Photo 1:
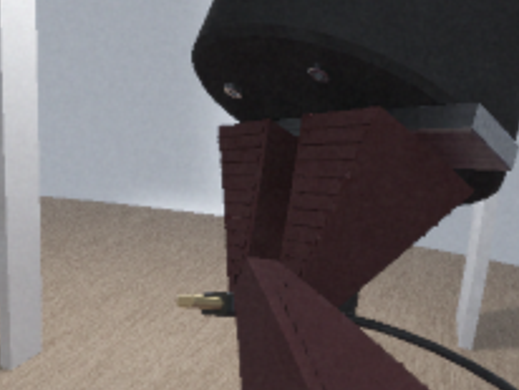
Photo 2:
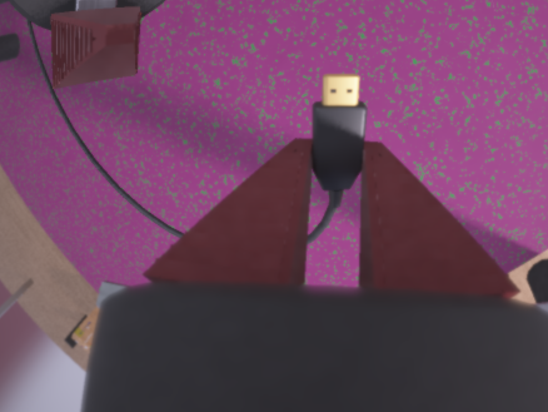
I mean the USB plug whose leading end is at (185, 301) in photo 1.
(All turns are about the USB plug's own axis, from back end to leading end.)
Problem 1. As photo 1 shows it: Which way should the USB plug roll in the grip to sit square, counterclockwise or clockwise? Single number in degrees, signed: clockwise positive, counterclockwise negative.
10
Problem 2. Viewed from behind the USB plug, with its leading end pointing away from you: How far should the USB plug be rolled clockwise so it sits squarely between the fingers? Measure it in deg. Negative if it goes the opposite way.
-10
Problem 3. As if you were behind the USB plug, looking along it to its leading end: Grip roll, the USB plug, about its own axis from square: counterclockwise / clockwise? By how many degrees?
10° clockwise
